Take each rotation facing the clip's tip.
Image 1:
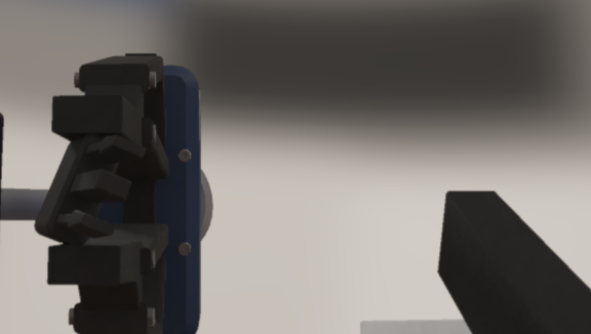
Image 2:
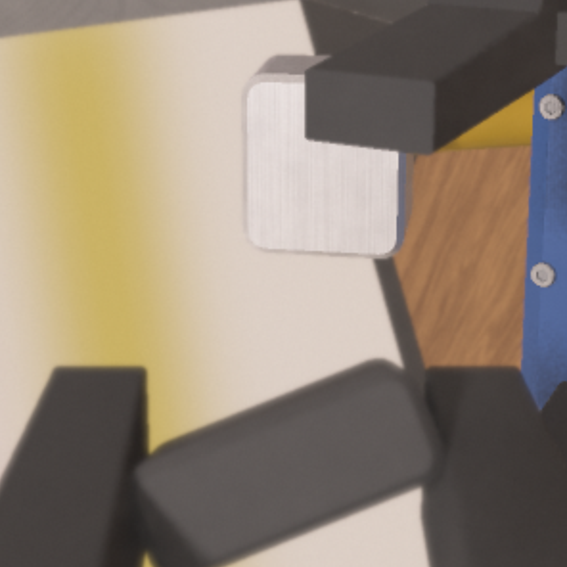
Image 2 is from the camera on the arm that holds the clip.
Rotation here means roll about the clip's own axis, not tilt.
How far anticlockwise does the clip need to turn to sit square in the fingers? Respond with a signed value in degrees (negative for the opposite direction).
22

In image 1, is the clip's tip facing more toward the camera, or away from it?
toward

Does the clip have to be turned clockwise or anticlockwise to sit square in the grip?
anticlockwise
